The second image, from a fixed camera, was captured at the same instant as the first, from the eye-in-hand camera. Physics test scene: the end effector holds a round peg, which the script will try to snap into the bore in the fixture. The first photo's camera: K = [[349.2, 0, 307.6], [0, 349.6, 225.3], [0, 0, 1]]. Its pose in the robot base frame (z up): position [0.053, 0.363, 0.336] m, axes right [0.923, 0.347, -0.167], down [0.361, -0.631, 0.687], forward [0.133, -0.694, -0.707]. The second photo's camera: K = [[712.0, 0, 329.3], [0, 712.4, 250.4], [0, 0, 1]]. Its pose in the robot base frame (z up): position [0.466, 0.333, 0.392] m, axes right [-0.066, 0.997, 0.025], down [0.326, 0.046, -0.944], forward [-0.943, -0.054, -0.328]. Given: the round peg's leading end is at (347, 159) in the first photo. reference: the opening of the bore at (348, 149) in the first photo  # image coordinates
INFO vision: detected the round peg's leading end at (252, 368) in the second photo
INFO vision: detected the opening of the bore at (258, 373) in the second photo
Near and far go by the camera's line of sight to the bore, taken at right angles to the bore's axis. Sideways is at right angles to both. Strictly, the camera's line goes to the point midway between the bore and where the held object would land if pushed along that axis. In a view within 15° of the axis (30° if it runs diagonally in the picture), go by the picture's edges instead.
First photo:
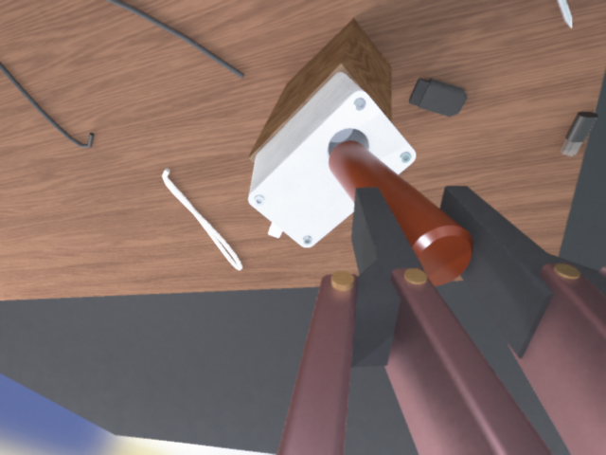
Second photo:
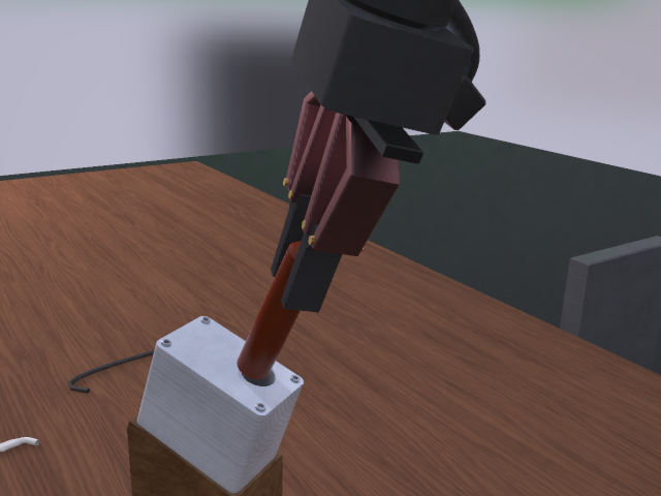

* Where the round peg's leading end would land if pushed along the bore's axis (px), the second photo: (251, 371)
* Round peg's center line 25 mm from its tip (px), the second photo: (265, 340)
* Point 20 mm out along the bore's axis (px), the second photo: (267, 348)
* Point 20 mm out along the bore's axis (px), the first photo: (356, 163)
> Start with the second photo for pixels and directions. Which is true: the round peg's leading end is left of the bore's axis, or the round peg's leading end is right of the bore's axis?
Left
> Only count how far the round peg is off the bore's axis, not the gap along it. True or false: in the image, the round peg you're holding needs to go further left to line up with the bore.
False
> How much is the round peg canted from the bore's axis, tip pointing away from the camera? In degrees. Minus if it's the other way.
6
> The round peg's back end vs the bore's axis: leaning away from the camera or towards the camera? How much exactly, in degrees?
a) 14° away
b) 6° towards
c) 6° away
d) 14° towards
b
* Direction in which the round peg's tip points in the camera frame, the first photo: [-0.20, -0.47, 0.86]
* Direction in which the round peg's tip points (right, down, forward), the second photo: [-0.38, 0.76, 0.54]
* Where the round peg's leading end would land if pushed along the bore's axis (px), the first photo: (346, 157)
